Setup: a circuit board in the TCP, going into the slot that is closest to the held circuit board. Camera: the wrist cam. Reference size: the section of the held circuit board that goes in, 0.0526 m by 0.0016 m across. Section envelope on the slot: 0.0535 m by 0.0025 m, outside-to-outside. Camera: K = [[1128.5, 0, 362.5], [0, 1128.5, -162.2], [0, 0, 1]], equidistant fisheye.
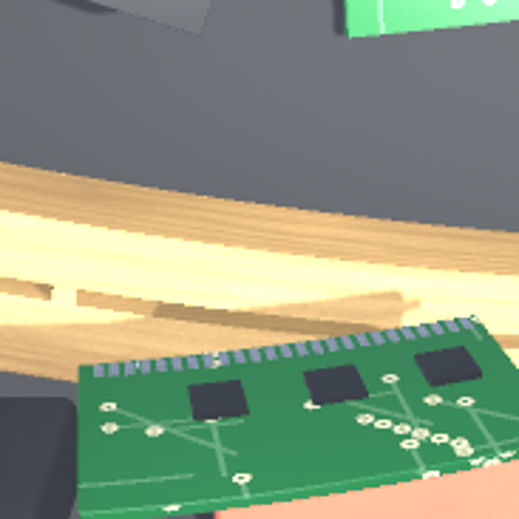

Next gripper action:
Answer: Roll the circuit board 15° clockwise, as seen from its tail end. Then push it straight in.
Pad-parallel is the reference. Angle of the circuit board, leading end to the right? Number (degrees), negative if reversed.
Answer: -8
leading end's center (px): [281, 348]
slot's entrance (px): [271, 322]
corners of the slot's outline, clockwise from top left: [77, 288], [455, 330], [451, 346], [74, 305]
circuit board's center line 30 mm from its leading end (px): [327, 471]
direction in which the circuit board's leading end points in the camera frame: [-0.23, -0.03, 0.97]
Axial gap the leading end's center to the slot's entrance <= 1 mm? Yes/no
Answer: no
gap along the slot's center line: 9 mm
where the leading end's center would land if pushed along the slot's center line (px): [271, 320]
